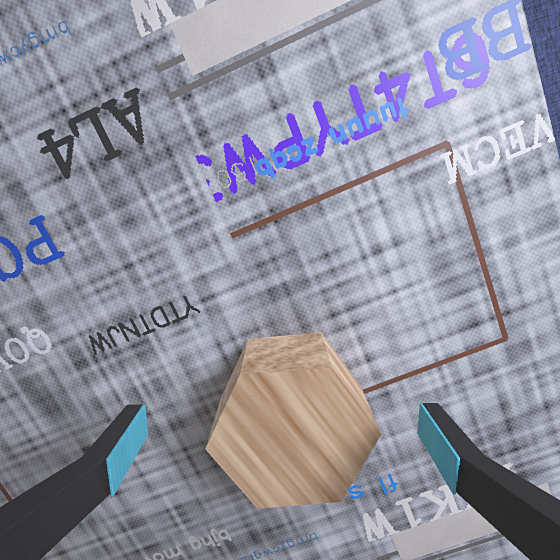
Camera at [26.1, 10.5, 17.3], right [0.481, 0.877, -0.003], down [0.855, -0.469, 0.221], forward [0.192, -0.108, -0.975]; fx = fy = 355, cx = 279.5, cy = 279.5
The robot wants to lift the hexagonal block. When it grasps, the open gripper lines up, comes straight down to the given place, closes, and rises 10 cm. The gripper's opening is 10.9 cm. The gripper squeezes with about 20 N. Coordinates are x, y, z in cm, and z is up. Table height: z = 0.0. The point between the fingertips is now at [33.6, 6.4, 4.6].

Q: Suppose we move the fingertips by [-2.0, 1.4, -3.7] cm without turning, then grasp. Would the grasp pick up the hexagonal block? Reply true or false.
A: false
